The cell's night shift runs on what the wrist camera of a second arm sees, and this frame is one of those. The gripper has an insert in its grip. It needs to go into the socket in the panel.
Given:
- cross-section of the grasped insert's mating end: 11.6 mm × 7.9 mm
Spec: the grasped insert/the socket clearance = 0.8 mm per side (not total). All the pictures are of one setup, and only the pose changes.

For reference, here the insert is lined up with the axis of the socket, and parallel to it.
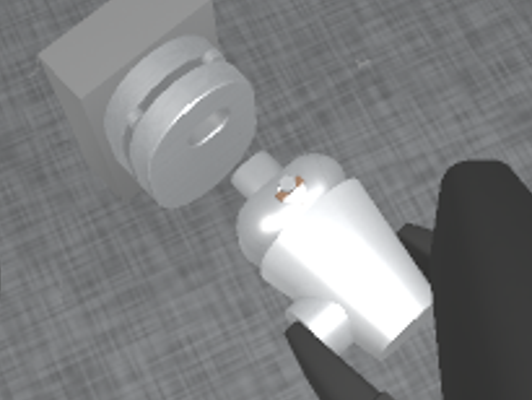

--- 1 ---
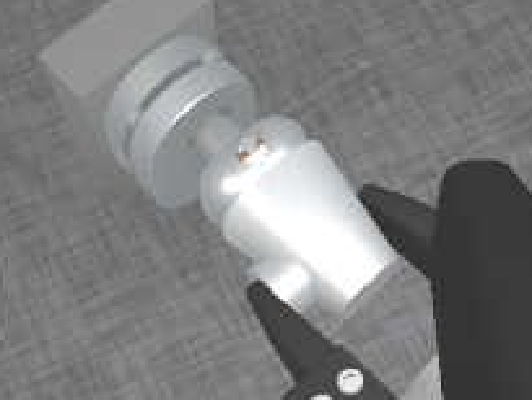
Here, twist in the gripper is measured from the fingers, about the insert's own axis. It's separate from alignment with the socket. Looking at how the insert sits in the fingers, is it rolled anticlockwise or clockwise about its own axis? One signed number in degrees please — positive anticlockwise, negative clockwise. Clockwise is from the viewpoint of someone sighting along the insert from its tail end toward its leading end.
0
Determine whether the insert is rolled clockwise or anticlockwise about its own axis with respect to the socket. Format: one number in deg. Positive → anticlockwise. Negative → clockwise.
0
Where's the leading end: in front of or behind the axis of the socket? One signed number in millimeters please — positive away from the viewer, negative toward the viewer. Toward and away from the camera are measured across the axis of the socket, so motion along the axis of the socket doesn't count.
-0.5
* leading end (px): [211, 130]
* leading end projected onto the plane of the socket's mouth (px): [208, 127]

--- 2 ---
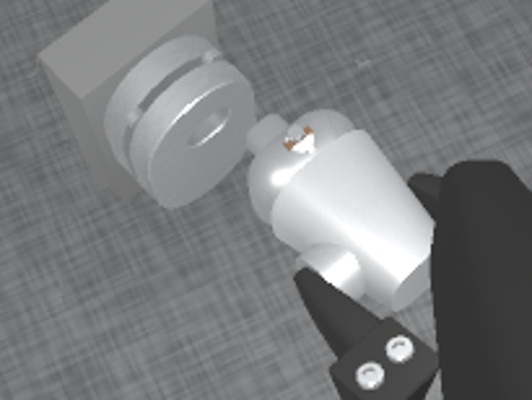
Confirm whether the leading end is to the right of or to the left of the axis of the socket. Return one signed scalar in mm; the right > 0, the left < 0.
8.8
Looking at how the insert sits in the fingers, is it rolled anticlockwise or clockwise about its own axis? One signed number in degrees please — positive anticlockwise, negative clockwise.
0
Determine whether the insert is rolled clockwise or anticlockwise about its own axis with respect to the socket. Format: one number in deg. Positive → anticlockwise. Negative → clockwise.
-2
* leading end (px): [261, 130]
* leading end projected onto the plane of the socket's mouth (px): [236, 105]

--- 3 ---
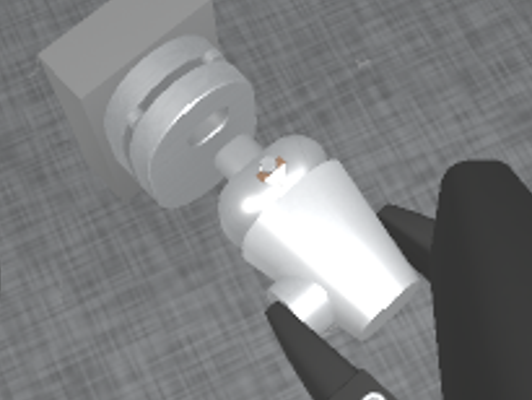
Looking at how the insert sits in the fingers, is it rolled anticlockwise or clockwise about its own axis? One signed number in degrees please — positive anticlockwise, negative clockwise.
0
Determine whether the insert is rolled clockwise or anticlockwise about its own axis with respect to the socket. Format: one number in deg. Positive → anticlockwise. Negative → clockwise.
0
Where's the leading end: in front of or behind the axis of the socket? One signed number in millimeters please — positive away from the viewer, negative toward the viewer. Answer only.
-0.1
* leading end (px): [230, 148]
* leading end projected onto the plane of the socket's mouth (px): [209, 127]

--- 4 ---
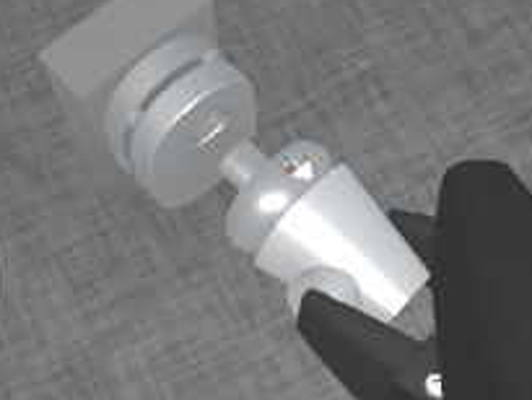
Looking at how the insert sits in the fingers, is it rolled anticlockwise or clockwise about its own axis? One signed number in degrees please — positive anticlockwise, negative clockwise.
0
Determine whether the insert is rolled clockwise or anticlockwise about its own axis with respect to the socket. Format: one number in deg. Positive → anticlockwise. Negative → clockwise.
-24
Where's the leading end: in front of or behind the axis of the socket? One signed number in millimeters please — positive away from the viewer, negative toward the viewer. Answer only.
1.9
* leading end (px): [232, 154]
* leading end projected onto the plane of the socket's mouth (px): [209, 131]

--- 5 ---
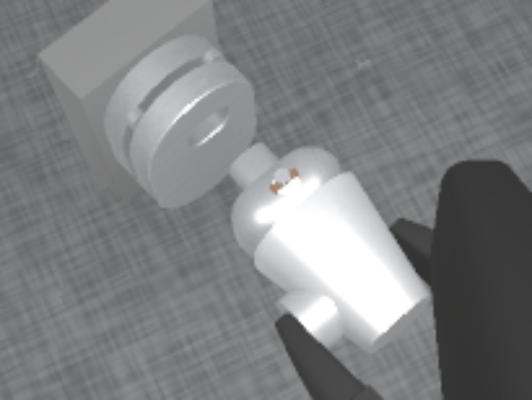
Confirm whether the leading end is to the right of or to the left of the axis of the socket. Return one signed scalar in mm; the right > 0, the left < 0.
1.1
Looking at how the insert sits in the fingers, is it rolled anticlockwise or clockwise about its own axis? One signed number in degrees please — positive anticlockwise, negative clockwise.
0
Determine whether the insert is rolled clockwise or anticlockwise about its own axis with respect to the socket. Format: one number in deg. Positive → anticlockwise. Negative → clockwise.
1
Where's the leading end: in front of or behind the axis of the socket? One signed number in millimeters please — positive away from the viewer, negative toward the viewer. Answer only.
1.2
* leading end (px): [245, 158]
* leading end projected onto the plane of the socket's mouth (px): [213, 125]

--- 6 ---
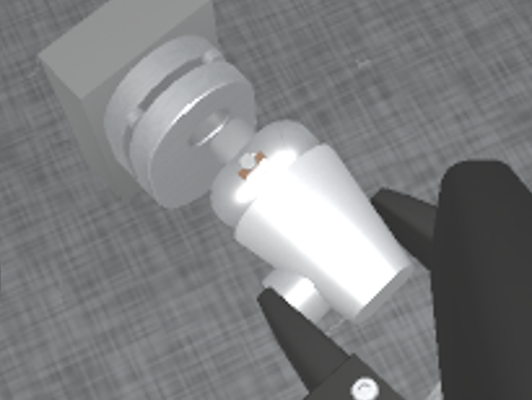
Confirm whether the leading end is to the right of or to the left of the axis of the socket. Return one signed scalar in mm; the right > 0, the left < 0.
1.7
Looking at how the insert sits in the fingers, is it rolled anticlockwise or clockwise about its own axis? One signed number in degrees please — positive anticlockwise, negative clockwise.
18
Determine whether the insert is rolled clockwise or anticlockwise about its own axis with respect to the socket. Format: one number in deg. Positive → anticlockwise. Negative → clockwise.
18
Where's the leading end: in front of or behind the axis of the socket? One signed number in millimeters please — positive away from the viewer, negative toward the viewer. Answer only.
-0.6
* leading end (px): [225, 133]
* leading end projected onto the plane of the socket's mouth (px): [213, 122]
